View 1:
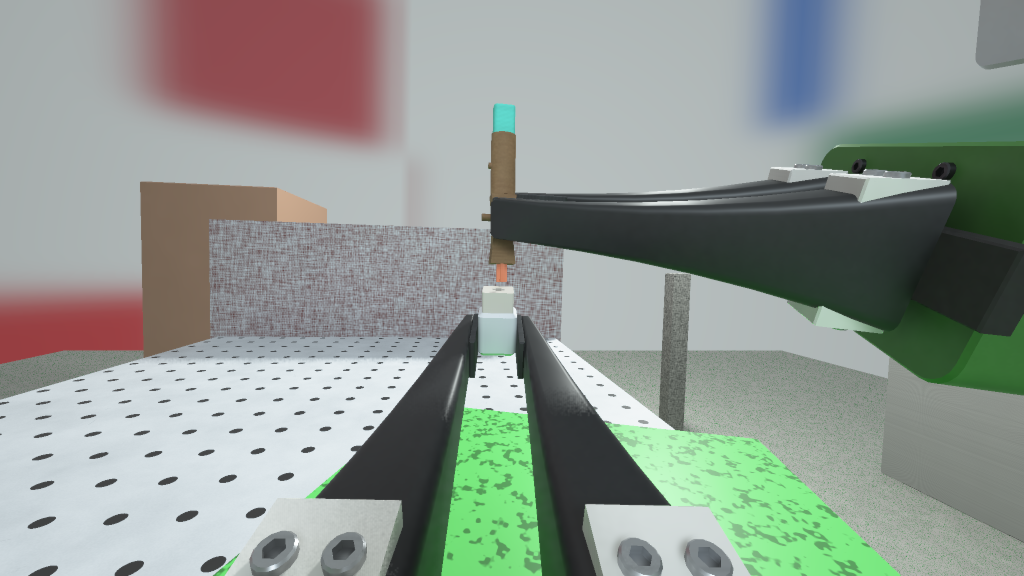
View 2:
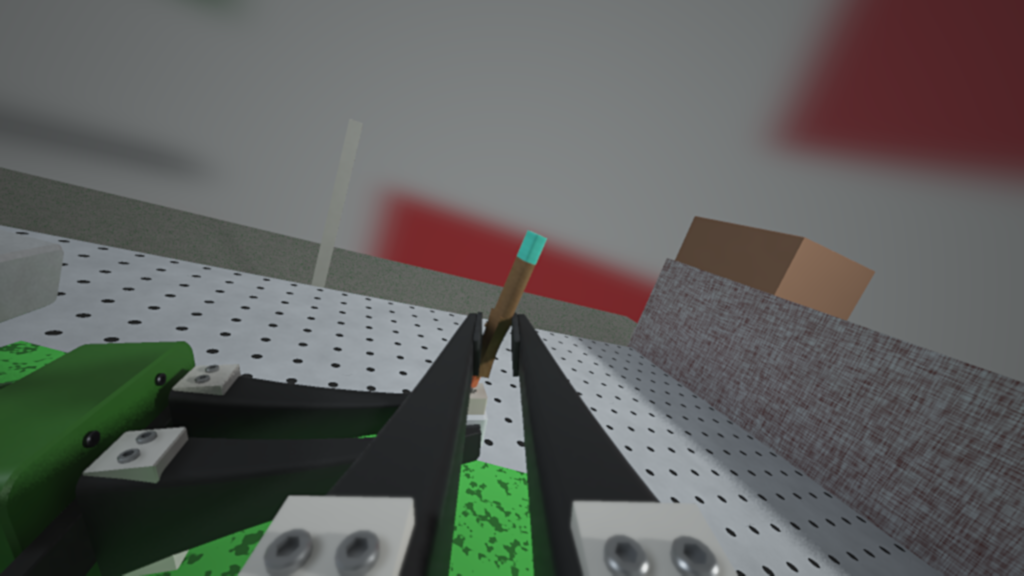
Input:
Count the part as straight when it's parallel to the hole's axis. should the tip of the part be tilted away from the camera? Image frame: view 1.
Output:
yes

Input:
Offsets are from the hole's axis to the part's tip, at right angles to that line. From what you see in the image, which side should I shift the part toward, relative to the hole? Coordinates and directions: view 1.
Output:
The left

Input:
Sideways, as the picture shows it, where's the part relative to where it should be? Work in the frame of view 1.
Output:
Too far right
